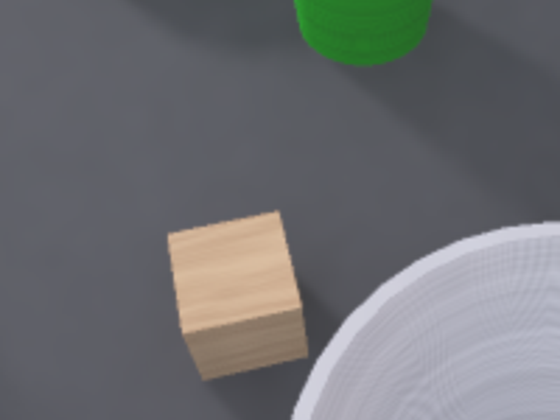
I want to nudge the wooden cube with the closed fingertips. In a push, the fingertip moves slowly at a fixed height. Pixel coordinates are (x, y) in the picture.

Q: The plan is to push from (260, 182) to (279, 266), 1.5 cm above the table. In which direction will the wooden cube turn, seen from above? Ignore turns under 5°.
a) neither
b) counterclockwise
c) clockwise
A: c
